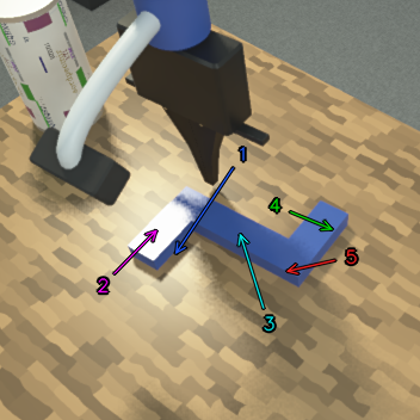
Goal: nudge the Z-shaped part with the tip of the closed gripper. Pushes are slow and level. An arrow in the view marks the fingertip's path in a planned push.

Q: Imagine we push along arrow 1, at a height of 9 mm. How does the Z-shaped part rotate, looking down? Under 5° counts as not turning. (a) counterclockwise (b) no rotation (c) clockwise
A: a
